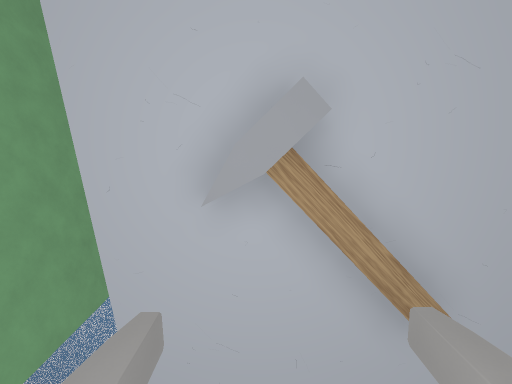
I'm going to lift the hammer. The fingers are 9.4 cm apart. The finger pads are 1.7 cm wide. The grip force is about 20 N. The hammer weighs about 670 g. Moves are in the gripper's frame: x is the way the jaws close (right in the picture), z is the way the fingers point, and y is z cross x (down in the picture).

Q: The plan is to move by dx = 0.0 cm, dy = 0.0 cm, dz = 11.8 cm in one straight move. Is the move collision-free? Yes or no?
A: No
